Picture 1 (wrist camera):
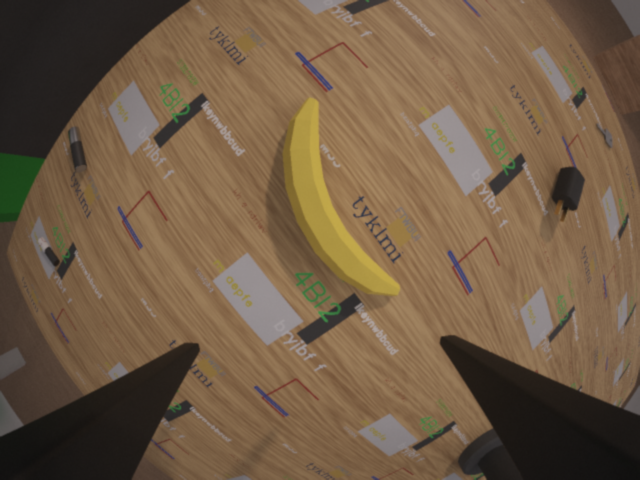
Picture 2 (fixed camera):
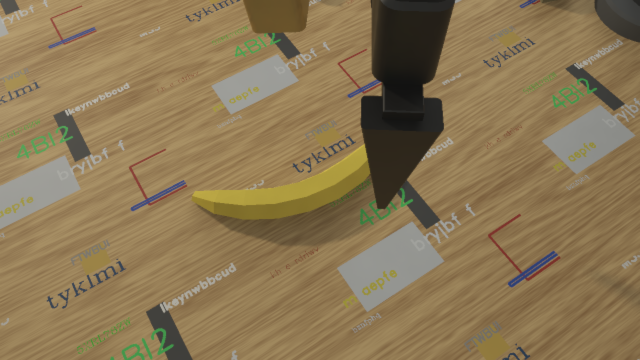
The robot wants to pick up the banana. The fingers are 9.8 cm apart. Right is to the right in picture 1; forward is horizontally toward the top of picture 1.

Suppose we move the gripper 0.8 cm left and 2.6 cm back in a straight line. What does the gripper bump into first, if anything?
Nothing
